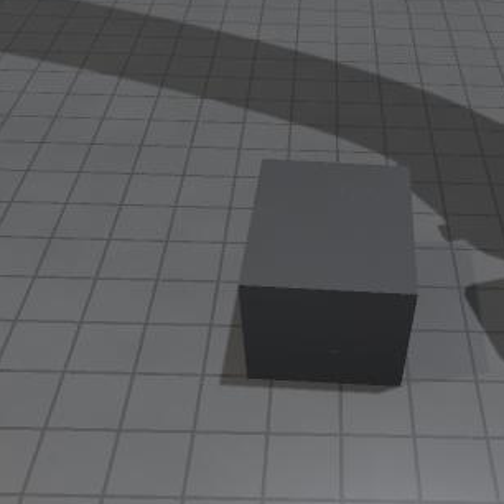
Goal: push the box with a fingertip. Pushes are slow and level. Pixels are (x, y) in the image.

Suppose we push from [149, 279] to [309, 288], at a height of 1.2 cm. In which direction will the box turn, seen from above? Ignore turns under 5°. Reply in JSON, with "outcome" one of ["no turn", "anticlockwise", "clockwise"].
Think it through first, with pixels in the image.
In the image, it goes mostly right.
The center of mass is at [329, 270]. Projected to the push's height, it's at [329, 289].
The push's line passes through the center of mass.
Pushing right, through the center of mass, slides it with almost no turn.
Answer: {"outcome": "no turn"}
